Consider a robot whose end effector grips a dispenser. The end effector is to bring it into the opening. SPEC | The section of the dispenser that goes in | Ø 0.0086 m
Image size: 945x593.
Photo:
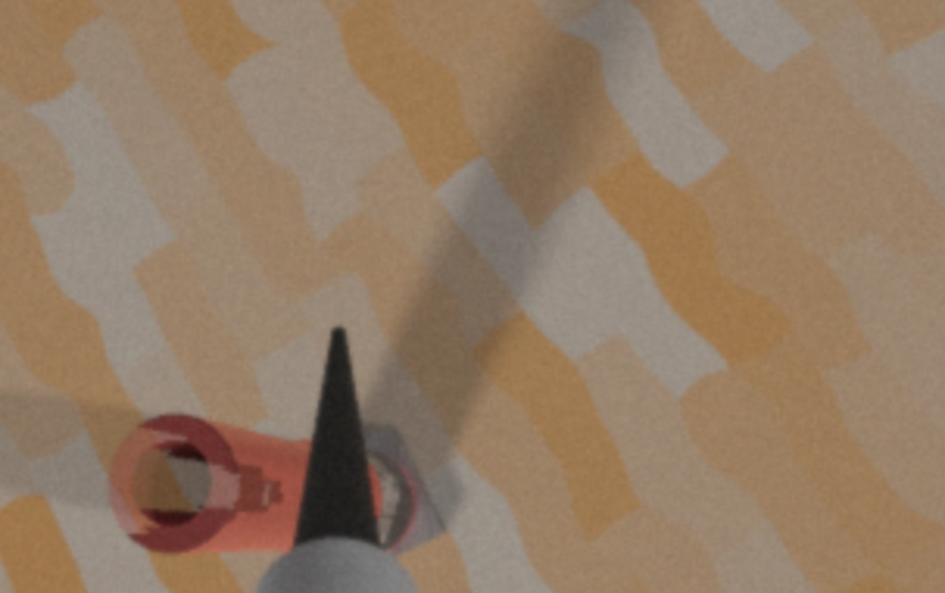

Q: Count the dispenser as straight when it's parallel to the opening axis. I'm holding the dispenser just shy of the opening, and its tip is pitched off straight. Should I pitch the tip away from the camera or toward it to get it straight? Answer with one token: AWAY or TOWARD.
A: TOWARD
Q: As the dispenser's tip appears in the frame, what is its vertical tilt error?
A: Tip tilted up
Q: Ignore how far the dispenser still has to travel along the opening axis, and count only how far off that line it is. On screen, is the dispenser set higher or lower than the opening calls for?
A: higher
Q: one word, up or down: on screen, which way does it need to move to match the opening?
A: down
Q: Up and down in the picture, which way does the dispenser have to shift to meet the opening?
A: Down
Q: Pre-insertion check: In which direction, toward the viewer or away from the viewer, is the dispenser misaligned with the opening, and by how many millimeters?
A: Toward the viewer, 14.1 mm
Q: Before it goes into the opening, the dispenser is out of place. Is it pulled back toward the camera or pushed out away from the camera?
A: Pulled back
